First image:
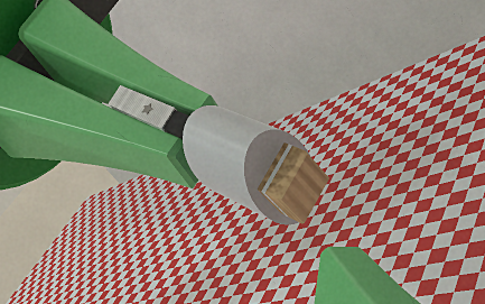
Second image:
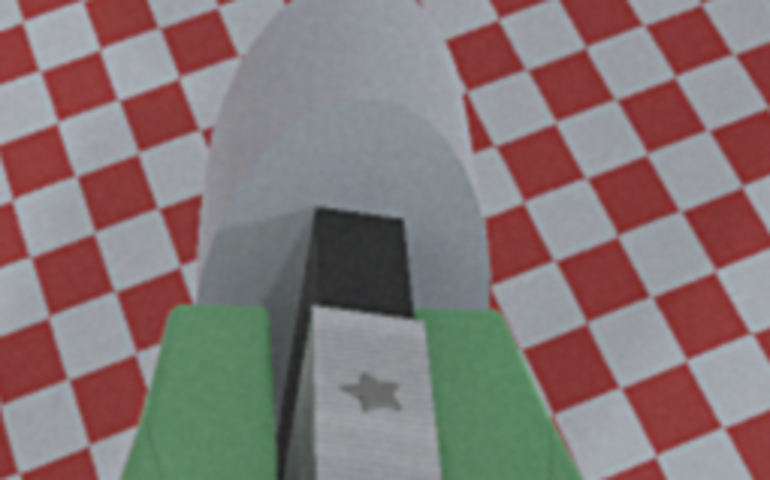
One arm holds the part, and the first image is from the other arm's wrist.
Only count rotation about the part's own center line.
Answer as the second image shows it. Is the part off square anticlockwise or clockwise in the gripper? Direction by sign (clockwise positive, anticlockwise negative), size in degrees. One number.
7
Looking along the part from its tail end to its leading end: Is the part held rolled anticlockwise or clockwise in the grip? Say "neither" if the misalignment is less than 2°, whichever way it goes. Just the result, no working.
clockwise
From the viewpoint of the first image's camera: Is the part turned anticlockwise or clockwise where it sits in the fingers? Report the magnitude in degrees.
7° anticlockwise
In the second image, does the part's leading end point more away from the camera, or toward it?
away
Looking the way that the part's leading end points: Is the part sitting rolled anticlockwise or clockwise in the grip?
clockwise
